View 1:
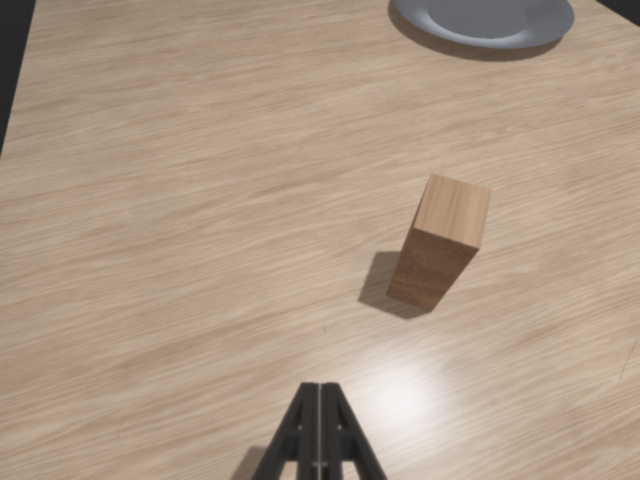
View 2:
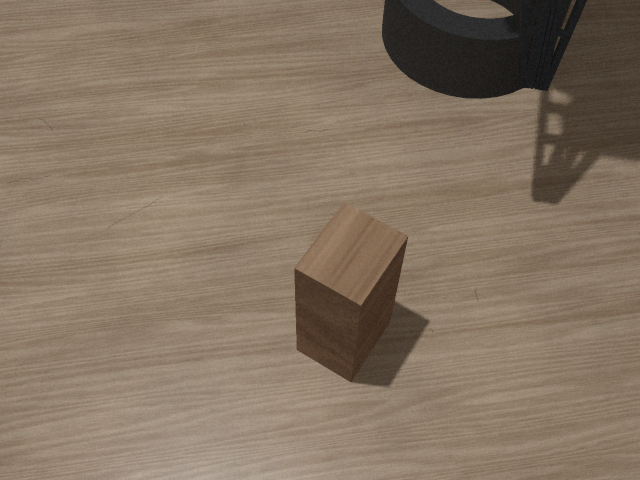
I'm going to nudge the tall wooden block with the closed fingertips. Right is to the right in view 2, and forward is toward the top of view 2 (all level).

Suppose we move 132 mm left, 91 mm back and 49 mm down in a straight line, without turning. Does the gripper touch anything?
Yes
